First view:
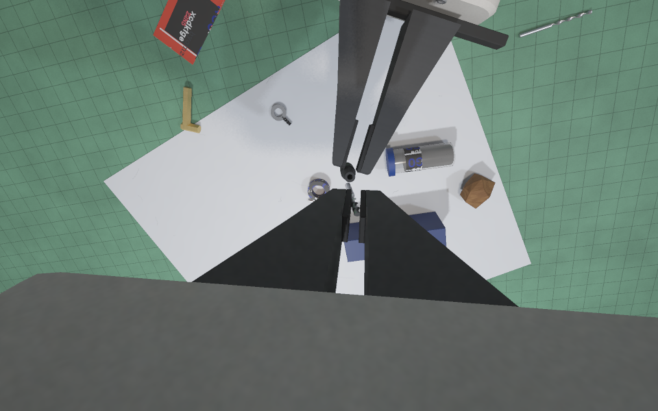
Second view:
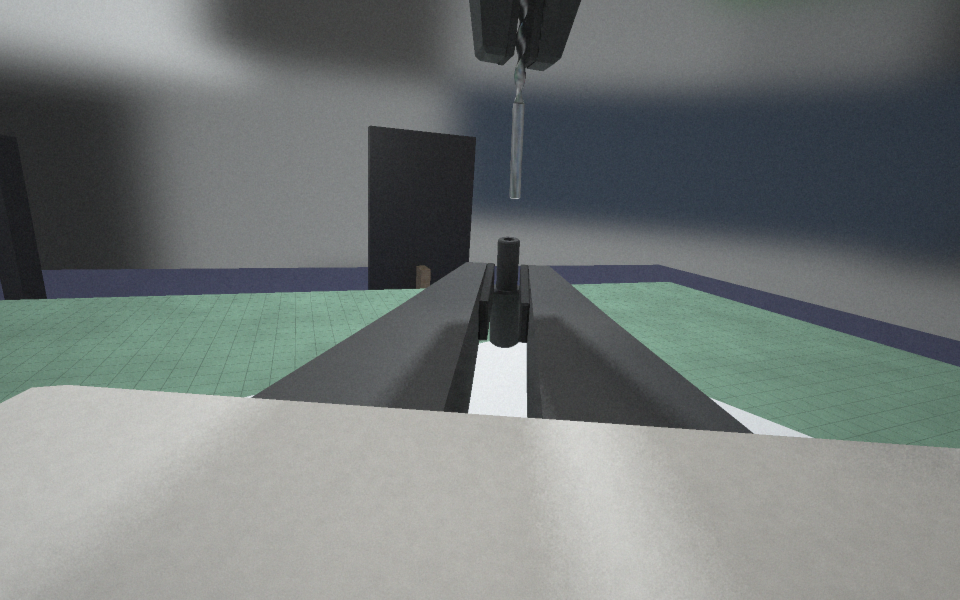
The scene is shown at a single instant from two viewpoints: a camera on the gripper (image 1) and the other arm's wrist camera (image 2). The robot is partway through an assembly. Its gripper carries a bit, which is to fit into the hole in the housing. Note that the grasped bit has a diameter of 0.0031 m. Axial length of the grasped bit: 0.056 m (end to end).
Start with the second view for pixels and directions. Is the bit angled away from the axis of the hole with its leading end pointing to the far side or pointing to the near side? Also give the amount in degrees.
0°
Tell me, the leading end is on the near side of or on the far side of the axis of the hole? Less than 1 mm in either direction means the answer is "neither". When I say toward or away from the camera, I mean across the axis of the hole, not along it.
far side
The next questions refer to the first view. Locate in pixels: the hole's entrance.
[349, 177]
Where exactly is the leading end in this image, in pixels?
[347, 185]
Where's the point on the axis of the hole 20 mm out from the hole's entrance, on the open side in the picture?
[352, 183]
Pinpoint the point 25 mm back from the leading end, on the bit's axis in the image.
[351, 195]
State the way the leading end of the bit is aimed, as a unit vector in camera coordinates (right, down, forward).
[-0.01, -0.25, 0.97]
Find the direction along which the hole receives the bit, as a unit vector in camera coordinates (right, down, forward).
[0.00, -0.25, 0.97]
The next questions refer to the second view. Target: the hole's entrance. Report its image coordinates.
[509, 239]
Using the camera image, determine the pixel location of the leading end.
[514, 198]
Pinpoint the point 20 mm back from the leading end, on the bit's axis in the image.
[518, 123]
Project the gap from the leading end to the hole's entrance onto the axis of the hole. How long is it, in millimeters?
11.3 mm
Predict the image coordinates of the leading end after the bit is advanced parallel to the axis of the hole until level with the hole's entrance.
[512, 236]
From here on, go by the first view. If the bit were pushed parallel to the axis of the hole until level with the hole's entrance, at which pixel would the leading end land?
[346, 181]
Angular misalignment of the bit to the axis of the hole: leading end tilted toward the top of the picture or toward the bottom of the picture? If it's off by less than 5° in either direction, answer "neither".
neither
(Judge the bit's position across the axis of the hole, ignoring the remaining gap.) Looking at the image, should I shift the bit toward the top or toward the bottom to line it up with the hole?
Shift it toward the top of the image.
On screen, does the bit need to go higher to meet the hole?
Yes
